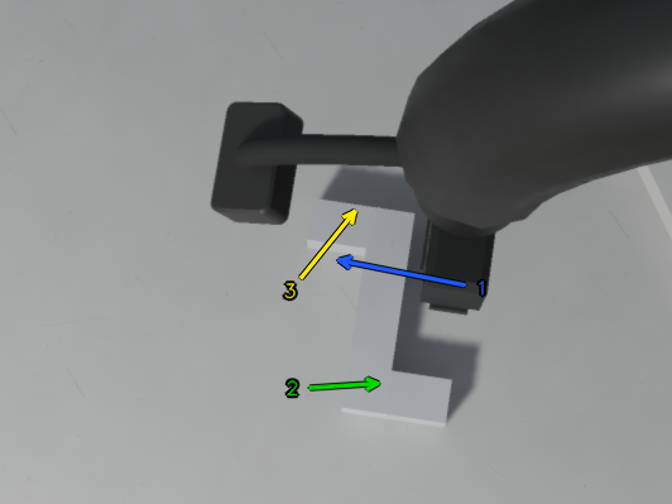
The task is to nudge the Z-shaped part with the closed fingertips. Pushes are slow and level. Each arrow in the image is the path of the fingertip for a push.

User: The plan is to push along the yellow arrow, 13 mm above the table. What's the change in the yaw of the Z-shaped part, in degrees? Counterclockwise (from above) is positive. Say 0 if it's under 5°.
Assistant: -20
